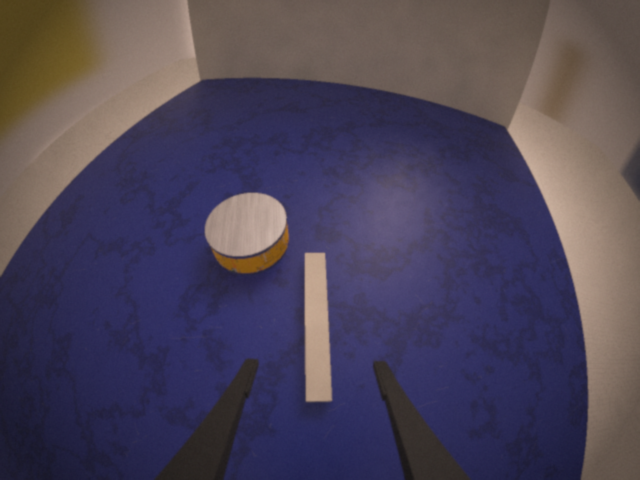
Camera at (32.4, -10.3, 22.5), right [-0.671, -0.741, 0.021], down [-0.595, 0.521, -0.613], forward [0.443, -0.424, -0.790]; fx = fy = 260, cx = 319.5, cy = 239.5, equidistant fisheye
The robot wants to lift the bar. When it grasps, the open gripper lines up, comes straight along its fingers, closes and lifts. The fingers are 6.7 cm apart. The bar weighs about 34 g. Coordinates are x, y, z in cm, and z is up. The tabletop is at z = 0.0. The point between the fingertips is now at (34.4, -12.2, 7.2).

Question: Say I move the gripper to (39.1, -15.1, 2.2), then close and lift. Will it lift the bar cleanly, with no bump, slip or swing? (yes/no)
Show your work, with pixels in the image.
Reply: Open fingertips: (264, 309) and (344, 312)
Their height above the table: 2.2 cm
Way in: clear.
Between the pads: nothing. They close 0.8 cm to the side of it.
Answer: no

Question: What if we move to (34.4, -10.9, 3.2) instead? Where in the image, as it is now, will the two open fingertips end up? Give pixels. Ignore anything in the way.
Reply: (256, 381) and (349, 385)

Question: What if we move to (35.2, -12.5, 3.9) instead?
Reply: (265, 359) and (359, 361)
